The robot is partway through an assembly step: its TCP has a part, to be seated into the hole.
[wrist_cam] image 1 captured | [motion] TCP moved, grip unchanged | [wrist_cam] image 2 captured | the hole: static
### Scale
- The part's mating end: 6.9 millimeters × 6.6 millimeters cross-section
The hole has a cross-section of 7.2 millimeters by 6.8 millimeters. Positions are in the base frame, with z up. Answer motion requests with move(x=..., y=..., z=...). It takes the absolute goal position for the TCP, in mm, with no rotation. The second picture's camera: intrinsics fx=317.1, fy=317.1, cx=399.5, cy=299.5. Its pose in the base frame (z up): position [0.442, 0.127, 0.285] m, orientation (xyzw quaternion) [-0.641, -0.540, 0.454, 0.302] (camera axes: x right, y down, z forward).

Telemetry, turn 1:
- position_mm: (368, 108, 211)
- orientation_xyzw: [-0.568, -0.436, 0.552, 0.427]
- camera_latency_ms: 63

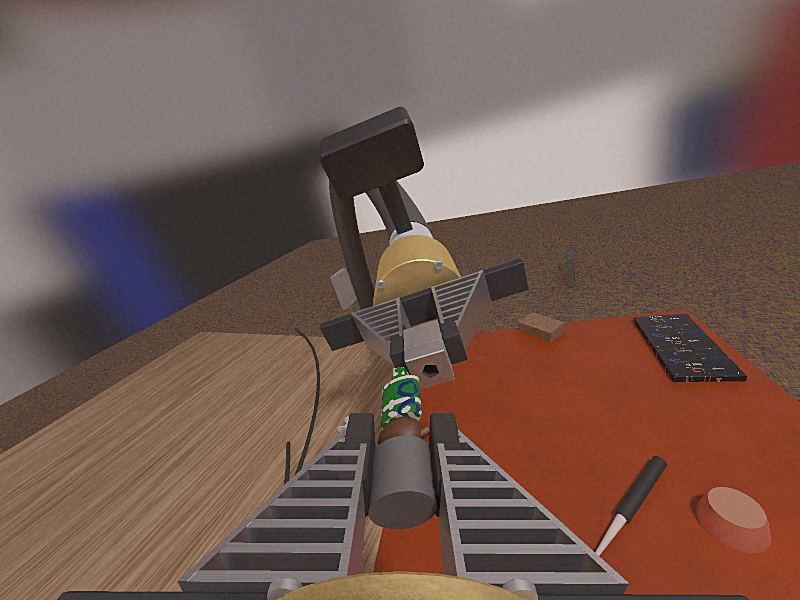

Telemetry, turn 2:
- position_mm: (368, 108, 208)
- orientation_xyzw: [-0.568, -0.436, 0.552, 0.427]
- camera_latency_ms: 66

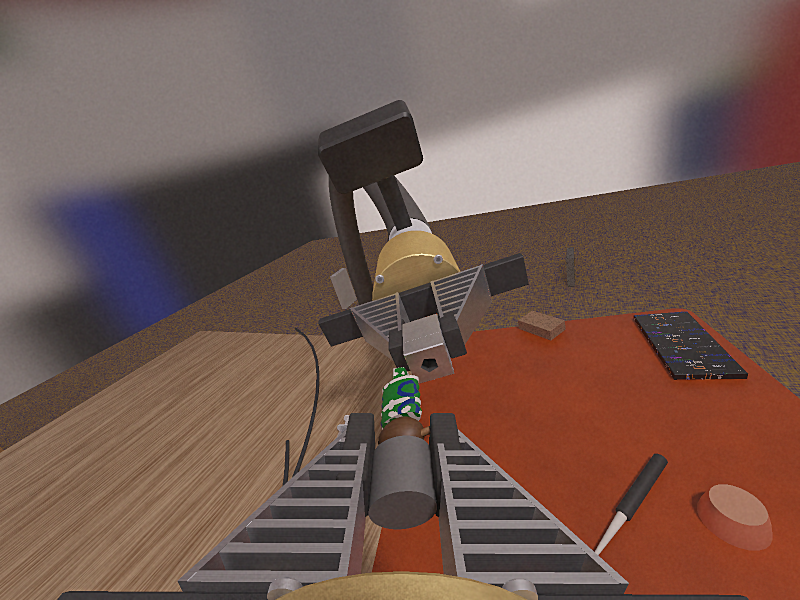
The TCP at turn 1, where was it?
(368, 108, 211)

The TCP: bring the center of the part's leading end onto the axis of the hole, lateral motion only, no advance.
move(x=368, y=120, z=209)
